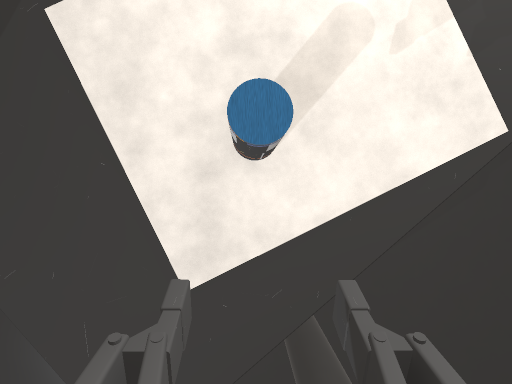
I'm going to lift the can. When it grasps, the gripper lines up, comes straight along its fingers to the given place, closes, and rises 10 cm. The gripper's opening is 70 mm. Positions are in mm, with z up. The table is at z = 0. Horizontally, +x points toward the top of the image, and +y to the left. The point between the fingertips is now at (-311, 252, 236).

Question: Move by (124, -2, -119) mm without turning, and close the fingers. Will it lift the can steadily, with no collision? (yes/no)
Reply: yes

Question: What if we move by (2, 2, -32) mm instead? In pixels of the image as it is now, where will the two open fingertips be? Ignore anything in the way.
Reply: (196, 278) and (316, 278)

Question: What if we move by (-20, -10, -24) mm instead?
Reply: (215, 320) and (340, 320)

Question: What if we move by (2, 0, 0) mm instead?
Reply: (190, 295) and (334, 295)

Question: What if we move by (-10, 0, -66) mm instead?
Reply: (206, 282) and (308, 282)

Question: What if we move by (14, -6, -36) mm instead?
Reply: (211, 256) and (328, 257)

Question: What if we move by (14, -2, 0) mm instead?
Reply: (195, 270) and (338, 270)

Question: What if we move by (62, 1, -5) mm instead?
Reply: (190, 171) and (328, 173)

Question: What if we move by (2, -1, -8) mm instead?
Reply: (196, 290) and (332, 290)
